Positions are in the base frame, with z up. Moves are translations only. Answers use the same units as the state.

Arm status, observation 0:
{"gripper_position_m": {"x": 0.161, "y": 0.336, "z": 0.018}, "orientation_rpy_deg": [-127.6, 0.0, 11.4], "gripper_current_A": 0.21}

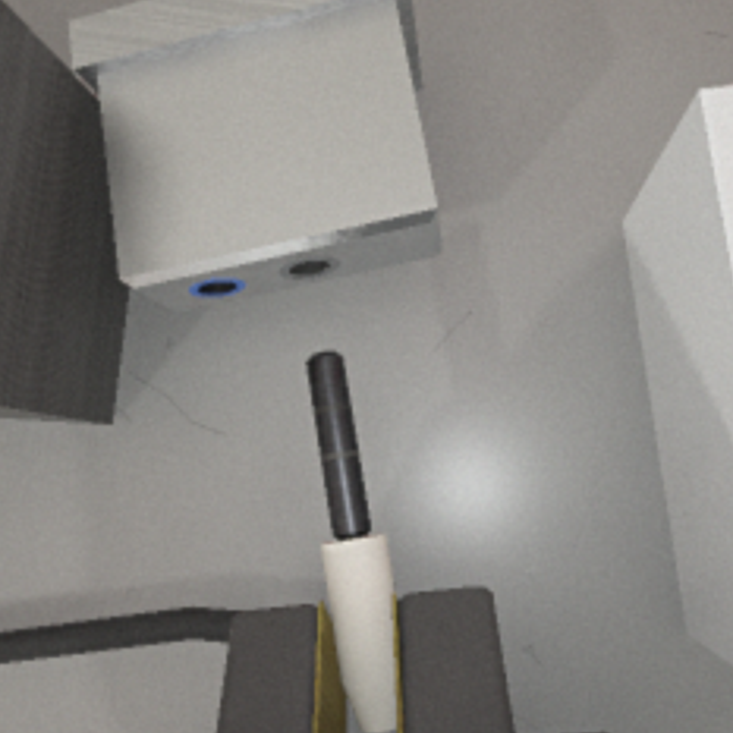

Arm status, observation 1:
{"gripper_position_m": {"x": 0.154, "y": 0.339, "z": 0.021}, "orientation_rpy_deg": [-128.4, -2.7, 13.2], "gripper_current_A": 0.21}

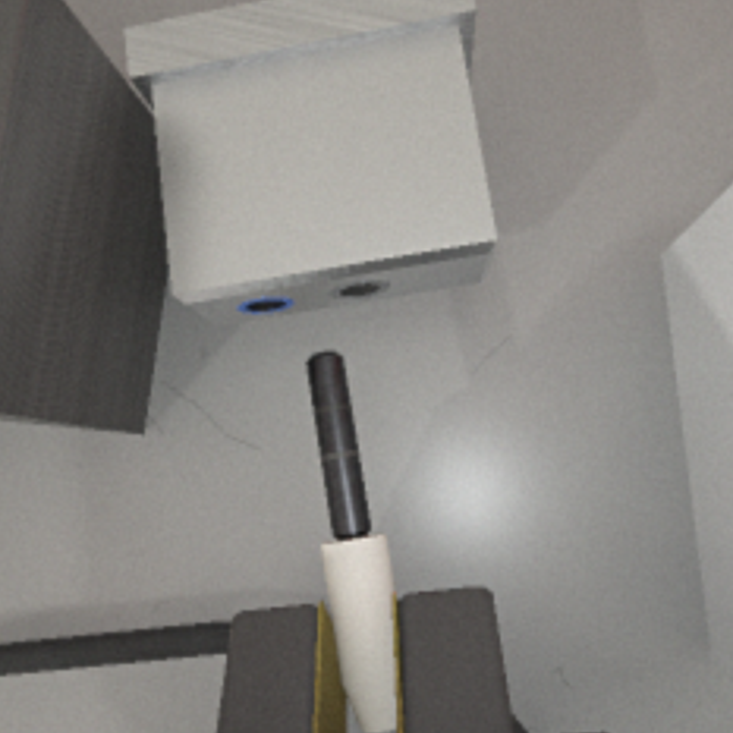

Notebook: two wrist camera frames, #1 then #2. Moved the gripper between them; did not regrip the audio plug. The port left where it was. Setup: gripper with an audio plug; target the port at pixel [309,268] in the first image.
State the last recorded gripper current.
0.21 A
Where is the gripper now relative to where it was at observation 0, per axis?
{"x": -0.007, "y": 0.003, "z": 0.003}
